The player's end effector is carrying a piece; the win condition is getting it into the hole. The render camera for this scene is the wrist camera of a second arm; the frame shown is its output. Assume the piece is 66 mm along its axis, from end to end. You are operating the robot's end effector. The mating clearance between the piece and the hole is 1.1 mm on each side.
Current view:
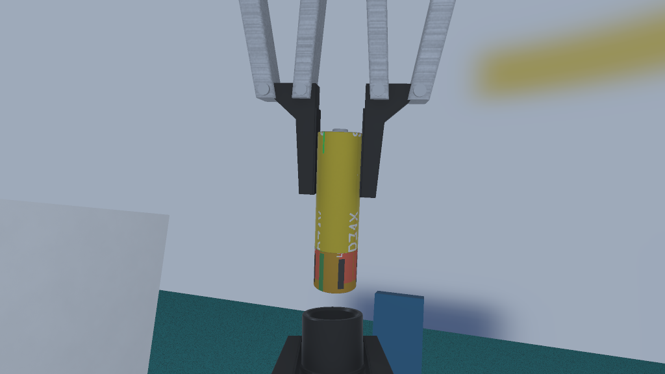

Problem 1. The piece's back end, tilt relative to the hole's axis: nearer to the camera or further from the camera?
Nearer
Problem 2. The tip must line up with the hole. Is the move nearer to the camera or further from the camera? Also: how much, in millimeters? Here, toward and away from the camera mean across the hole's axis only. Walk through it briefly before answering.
Tip at (334, 285), hole at (332, 312)
Gap along the axis ≈ 12.2 mm
Pushed straight in, it lands at (334, 314)
Its miss has a component of 1.6 px nearer to the camera
Scale that way ≈ 0.55 px/mm
Offset = 1.6 / 0.55 = 2.9 mm
Answer: 2.9 mm further
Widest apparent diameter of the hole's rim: 47 px
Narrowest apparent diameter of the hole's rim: 11 px
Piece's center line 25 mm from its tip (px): (336, 228)
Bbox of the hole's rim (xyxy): [308, 307, 356, 318]
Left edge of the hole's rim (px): (308, 312)
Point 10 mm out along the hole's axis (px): (332, 289)
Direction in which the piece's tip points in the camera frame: [-0.03, 0.99, 0.12]
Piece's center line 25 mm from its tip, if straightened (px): (334, 226)
